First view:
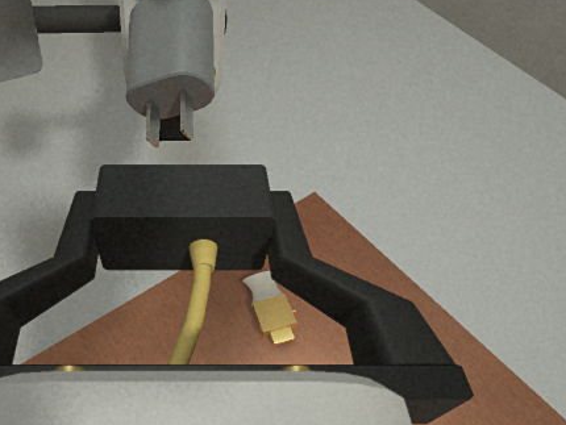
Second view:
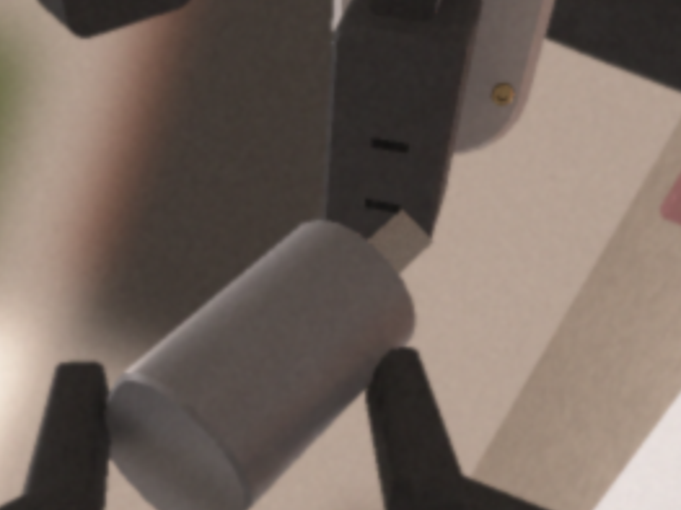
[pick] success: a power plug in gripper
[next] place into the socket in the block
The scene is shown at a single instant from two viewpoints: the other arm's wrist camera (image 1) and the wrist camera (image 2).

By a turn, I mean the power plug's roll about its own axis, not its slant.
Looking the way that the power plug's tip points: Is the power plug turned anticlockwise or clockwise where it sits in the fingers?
Clockwise
